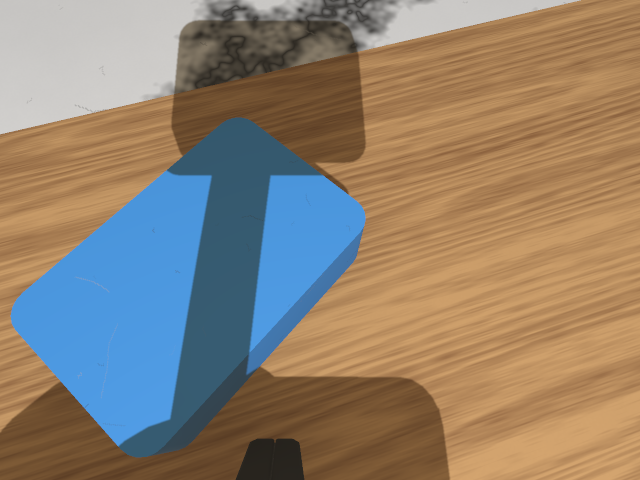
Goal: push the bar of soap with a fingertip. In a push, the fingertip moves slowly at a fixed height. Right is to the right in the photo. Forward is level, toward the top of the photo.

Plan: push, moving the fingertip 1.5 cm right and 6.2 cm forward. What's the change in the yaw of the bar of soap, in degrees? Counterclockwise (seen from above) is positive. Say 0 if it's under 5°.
16

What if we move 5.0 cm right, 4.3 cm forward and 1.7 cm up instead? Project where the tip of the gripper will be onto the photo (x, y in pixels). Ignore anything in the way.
(475, 259)

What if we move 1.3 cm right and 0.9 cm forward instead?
(325, 405)
